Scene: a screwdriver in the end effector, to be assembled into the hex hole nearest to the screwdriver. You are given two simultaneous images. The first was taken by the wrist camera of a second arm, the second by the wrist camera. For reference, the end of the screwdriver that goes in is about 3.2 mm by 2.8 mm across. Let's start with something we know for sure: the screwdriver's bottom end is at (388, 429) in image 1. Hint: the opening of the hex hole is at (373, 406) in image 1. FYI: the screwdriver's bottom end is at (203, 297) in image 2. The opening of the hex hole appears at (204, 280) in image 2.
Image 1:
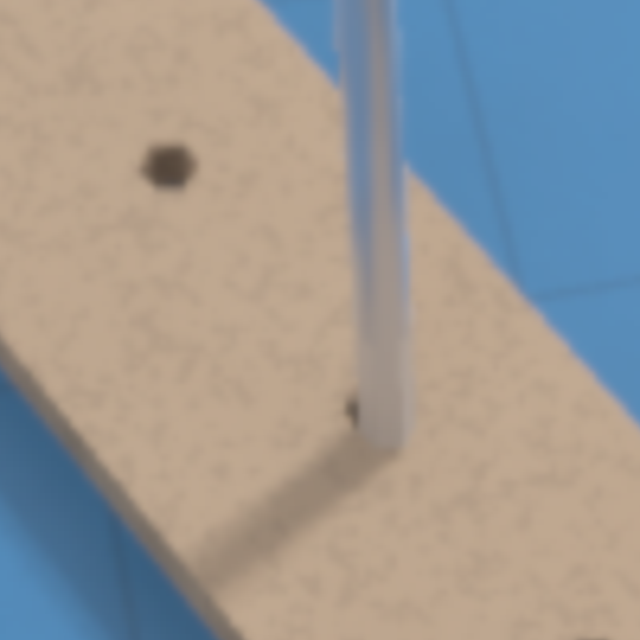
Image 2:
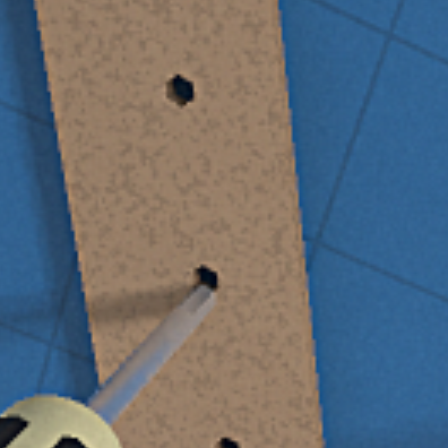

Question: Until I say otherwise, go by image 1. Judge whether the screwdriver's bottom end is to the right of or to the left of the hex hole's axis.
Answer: right
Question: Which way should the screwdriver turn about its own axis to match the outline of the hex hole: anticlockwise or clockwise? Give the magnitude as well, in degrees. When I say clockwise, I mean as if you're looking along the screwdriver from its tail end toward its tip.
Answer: Can't tell exactly from this view: somewhere between 21° clockwise and 11° anticlockwise. I'd look again from closer, or from another side.
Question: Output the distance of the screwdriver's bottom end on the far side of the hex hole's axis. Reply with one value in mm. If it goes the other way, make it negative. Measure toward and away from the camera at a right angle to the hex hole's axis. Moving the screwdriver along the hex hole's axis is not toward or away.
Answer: -1.8
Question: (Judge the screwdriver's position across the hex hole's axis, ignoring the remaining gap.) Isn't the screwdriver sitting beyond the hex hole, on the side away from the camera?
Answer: No
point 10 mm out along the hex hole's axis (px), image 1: (367, 298)
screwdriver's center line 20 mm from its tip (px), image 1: (376, 210)
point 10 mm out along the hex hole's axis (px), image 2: (182, 304)
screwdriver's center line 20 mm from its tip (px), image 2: (156, 350)
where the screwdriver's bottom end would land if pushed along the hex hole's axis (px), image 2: (204, 296)
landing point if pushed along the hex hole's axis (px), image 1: (388, 431)
